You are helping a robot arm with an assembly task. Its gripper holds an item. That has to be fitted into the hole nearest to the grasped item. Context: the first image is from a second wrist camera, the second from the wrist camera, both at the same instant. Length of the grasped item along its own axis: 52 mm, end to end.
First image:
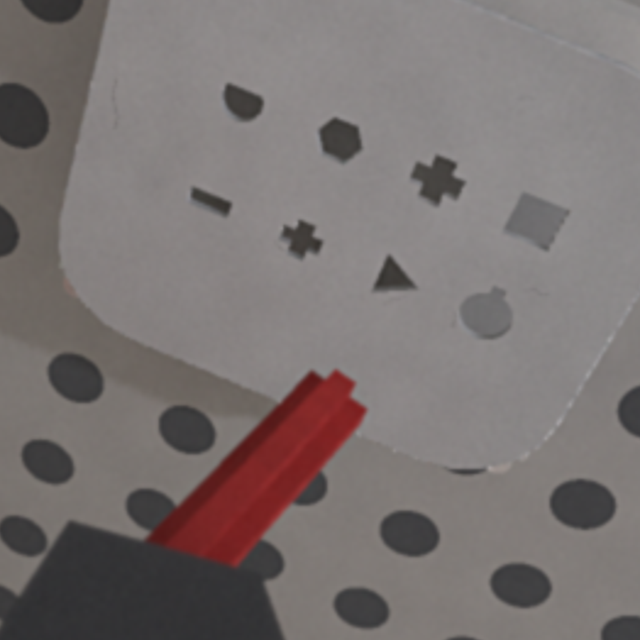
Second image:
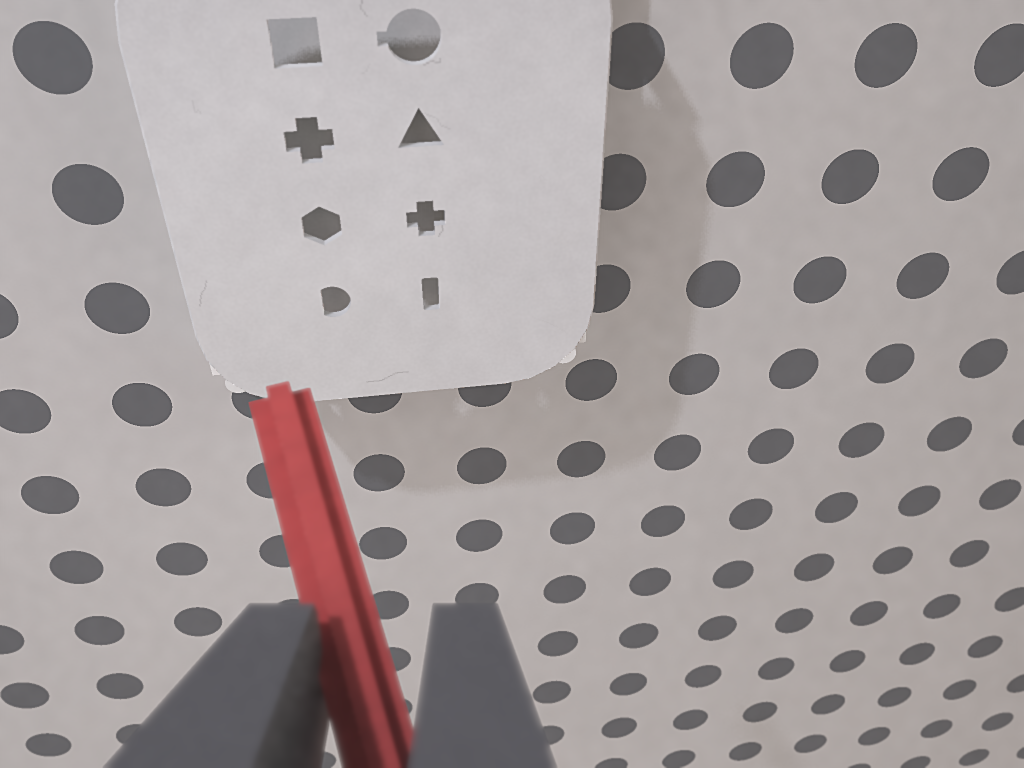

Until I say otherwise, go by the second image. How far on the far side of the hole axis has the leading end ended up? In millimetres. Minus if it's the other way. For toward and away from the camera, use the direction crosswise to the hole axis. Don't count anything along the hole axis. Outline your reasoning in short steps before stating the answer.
The second image: leading end at (280, 400), hole at (309, 140)
The first image: leading end at (337, 395), hole at (437, 181)
Let g be the gap along the axis, d the offset away from the second image's camera, and s the offset to the right in the second image
s ≈ -1.6 mm
In the second image it looks 30.3 mm out along the axis: 0.4 g + 0.92 d + 0.01 s = 30.3
In the first image it looks 24.1 mm out along the axis: 0.41 g - 0.29 d + 0.86 s = 24.1
Solving: g = 65.3 mm, d = 4.5 mm
Answer: 4.5

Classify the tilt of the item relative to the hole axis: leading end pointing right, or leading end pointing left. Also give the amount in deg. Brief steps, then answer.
Leading end at (280, 400)
30 mm back along its center line: (345, 631)
If it were straight, that would be at (265, 600)
The difference has a component of 83.5 px right
At about 10.38 px/mm, that's 83.5 / 10.38 = 8.0 mm
Its tail end leans asin(8.0 / 30) = 15° that way, so its leading end points left
Answer: Left, 15°

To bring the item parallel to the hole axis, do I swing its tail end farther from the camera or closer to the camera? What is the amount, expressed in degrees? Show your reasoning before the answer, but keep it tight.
If it were straight, the item would be seen about 39° from end-on
It's seen about 55° from end-on
Its tail end leans 55 - 39 = 16° farther from the camera, so its leading end points closer to the camera
Answer: Closer, 16°

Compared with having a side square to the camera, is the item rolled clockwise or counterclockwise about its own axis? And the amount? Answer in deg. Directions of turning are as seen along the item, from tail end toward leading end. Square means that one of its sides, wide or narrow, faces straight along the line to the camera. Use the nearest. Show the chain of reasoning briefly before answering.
Across its leading end, its midline runs from (249, 407) to (310, 392)
Square to the camera, that would run from (250, 408) to (310, 392)
So it's rolled about 2° clockwise
Answer: Clockwise, 2°
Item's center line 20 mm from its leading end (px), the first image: (224, 517)
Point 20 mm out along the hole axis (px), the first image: (420, 237)
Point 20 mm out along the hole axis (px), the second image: (306, 193)
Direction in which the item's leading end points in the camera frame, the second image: [-0.35, -0.78, 0.51]
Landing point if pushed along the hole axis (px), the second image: (298, 163)
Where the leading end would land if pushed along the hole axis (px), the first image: (419, 158)
